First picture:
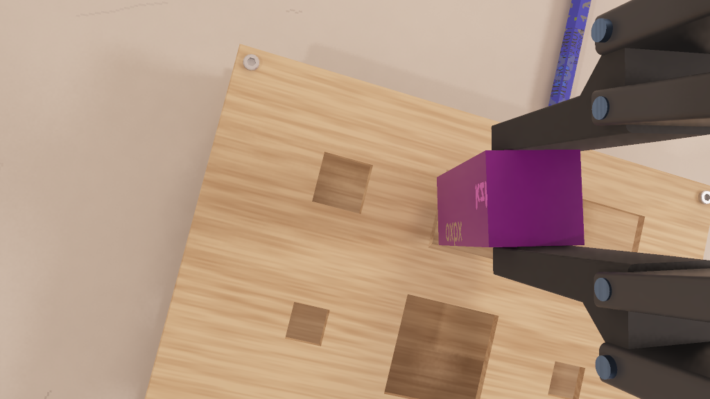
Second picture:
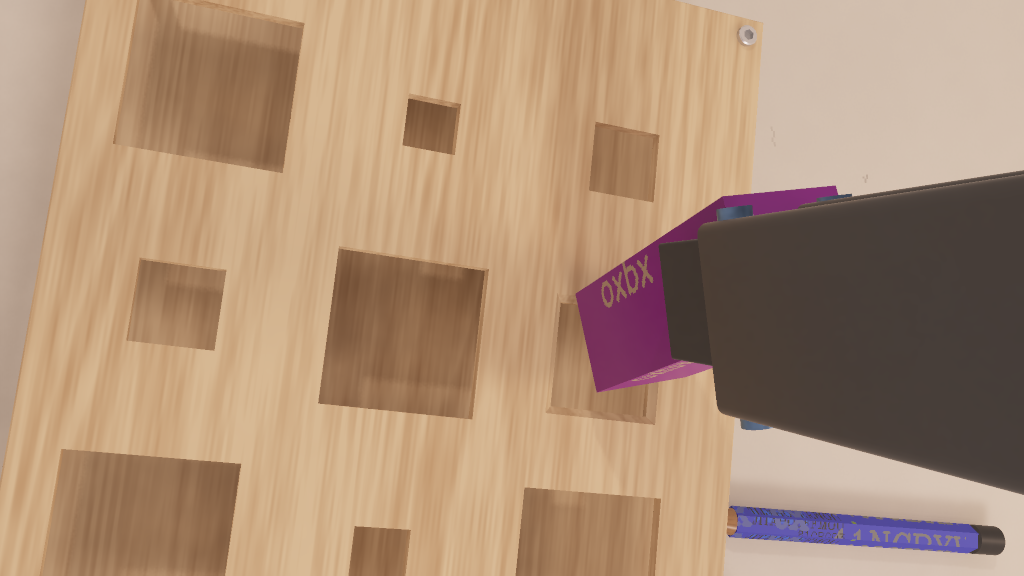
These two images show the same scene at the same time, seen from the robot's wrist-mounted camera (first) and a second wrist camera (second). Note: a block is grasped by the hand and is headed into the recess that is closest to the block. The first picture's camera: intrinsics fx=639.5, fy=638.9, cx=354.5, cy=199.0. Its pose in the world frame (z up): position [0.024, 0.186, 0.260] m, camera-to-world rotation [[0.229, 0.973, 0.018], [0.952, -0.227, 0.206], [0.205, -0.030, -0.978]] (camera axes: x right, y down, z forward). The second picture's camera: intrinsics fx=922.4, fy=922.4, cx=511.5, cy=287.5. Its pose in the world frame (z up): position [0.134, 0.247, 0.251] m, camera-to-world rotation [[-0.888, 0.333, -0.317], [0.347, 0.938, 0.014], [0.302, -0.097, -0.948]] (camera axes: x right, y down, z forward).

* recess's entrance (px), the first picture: [474, 218]
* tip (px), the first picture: [471, 210]
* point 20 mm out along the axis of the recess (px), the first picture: [496, 218]
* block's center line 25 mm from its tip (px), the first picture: [489, 206]
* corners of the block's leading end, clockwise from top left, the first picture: [436, 177], [503, 176], [506, 243], [438, 245]
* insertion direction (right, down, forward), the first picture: [-0.20, 0.03, 0.98]
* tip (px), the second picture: [630, 335]
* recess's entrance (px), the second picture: [606, 359]
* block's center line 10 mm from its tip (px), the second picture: [649, 327]
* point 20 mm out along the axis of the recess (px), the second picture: [641, 357]
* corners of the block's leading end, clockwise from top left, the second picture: [575, 293], [663, 282], [685, 377], [596, 392]
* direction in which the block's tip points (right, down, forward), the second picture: [-0.31, 0.25, 0.92]
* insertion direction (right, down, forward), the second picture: [-0.30, 0.10, 0.95]
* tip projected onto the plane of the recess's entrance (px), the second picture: [613, 337]
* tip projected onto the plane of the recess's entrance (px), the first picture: [460, 210]
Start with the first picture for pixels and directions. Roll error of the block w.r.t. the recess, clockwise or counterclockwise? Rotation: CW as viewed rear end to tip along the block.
counterclockwise
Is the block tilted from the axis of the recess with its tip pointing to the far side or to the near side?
far side
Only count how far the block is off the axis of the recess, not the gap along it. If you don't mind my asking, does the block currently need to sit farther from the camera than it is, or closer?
farther
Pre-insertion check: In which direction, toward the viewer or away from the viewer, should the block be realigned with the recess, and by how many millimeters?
Away from the viewer, 5.1 mm
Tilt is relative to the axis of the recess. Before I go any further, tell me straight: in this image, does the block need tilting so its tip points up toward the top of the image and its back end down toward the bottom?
Yes
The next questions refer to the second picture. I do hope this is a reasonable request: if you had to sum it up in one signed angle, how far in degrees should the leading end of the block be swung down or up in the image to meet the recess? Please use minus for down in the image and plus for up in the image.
+9°
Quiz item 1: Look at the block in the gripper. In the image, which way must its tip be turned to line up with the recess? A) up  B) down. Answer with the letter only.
A
